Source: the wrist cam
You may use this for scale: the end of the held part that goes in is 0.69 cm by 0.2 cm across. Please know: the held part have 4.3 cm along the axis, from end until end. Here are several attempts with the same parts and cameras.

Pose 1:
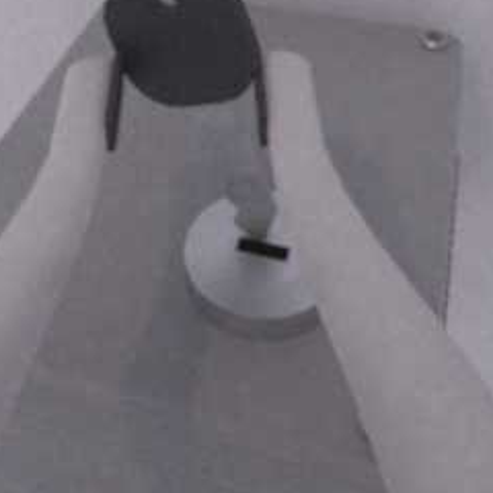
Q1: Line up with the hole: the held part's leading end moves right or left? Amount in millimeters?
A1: right, 0.2 mm
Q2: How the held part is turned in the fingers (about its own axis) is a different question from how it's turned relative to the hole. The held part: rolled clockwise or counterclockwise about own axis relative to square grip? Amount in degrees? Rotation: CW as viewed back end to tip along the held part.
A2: clockwise, 21 degrees
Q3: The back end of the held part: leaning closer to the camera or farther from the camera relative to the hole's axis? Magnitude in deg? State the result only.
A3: farther, 6 degrees
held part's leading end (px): [261, 233]
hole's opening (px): [262, 249]
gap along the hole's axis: 0.5 mm

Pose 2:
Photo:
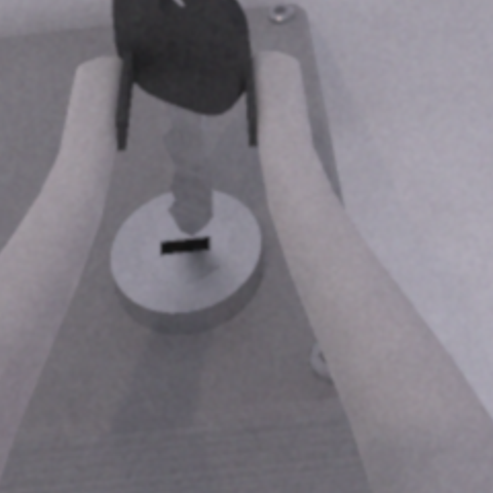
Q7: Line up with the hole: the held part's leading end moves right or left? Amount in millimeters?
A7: left, 1.1 mm
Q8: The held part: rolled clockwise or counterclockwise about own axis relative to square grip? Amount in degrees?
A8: clockwise, 31 degrees
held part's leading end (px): [189, 229]
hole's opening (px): [185, 246]
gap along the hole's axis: 2.0 mm

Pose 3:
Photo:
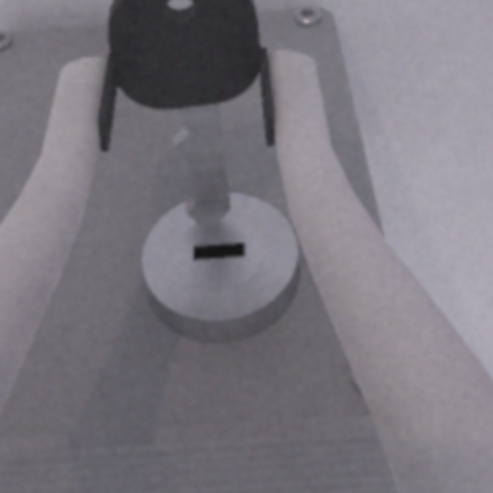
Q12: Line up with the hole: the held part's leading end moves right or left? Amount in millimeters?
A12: right, 1.0 mm
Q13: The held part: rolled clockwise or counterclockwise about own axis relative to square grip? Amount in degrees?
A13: counterclockwise, 3 degrees
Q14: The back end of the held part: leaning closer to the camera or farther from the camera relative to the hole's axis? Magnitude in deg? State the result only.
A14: closer, 3 degrees
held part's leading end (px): [208, 220]
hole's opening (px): [219, 251]
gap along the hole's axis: 0.2 mm

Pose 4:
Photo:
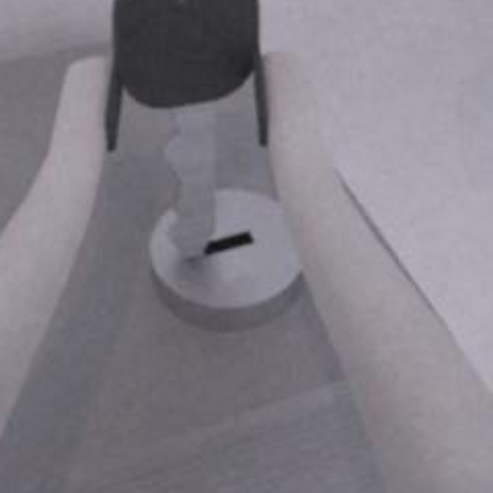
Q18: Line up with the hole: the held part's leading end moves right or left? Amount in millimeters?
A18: right, 5.4 mm
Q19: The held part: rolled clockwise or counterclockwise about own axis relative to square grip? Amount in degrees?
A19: counterclockwise, 18 degrees
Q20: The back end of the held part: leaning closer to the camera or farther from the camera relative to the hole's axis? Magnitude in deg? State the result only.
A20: farther, 8 degrees
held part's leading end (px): [190, 252]
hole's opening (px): [227, 243]
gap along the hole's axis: 0.3 mm

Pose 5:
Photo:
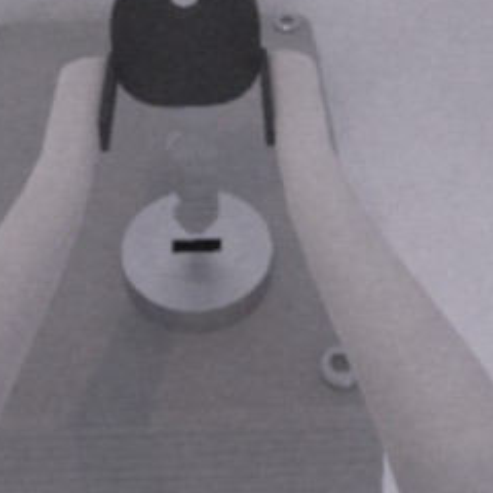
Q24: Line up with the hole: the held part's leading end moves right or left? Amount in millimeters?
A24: 0.0 mm
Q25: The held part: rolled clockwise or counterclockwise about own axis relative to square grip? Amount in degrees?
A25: 0 degrees
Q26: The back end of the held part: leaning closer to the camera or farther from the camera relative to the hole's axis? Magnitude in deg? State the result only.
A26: 0 degrees
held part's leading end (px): [195, 228]
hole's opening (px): [196, 245]
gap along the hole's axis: 3.2 mm

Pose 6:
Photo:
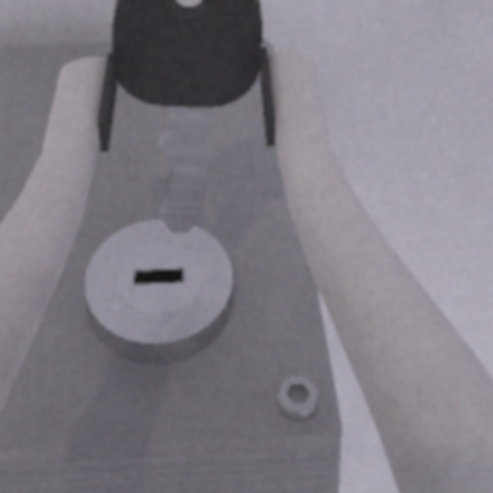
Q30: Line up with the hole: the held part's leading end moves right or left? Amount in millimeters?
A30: left, 3.3 mm
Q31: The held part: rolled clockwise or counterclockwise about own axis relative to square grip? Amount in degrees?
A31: 0 degrees
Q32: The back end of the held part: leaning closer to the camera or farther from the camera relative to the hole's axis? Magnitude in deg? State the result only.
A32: closer, 1 degree
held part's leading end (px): [179, 227]
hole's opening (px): [158, 276]
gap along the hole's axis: 9.4 mm

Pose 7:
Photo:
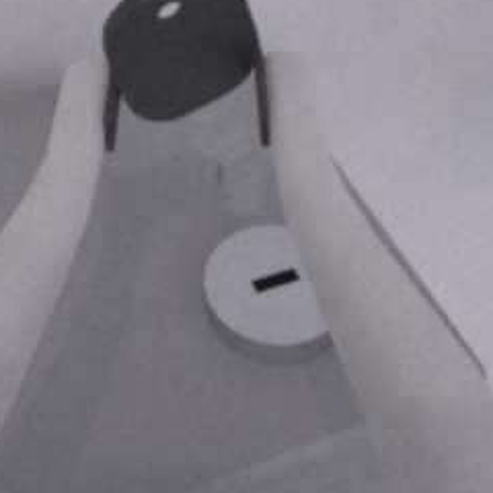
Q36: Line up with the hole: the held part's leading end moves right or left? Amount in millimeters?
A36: right, 4.6 mm
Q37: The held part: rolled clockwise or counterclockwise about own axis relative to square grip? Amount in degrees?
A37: counterclockwise, 21 degrees
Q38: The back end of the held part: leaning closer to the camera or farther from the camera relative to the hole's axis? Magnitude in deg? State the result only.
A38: closer, 9 degrees
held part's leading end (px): [247, 207]
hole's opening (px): [275, 280]
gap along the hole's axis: 14.6 mm

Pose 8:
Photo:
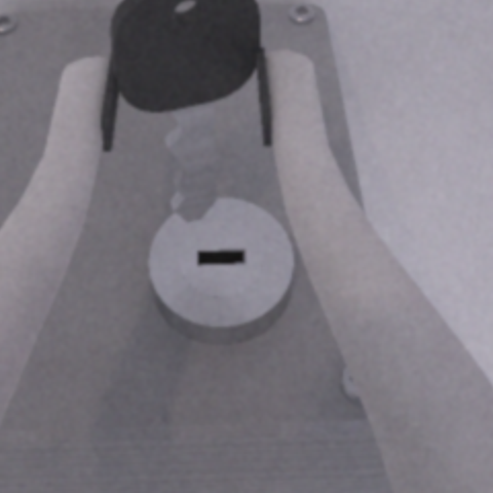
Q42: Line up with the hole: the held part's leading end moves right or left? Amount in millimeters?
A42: right, 4.0 mm
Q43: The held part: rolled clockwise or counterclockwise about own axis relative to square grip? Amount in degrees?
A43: counterclockwise, 15 degrees
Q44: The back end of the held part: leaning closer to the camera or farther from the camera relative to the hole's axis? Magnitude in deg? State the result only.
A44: 0 degrees
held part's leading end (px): [192, 215]
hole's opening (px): [221, 257]
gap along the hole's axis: 9.5 mm
